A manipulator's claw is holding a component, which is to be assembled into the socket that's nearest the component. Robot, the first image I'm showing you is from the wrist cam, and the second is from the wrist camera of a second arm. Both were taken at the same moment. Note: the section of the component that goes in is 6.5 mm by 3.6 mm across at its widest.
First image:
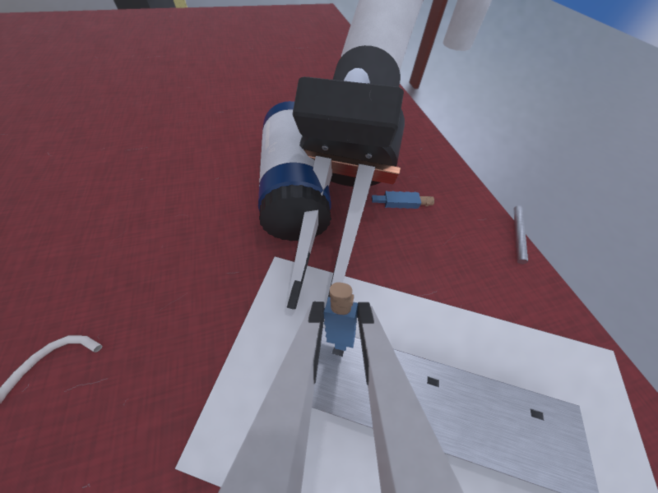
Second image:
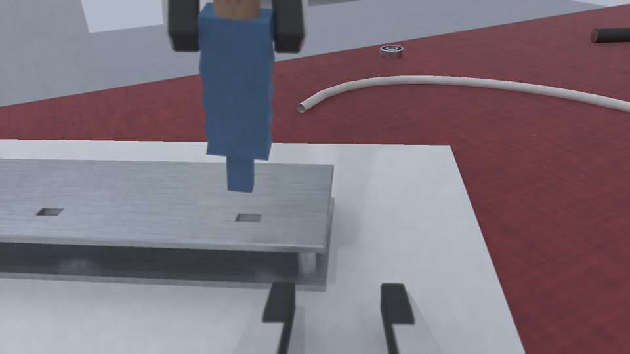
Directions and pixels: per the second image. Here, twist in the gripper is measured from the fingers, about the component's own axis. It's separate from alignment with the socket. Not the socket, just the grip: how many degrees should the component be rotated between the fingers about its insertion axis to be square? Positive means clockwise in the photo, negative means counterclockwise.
-12°
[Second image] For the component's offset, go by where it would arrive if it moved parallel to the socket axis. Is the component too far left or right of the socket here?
left
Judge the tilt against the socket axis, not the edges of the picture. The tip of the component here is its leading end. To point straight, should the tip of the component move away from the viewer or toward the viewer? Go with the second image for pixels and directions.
toward
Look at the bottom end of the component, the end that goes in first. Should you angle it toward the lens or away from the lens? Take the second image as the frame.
toward
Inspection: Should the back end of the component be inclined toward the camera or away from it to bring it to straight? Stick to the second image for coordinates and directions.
The back end should be inclined 11° away from the camera.
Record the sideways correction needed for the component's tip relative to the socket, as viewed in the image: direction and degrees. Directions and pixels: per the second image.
Right, 4°
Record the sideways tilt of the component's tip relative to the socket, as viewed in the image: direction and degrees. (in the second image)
Left, 4°
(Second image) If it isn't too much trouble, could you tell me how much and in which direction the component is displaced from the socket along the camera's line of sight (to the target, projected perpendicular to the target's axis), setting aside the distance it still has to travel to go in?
1 mm toward the camera
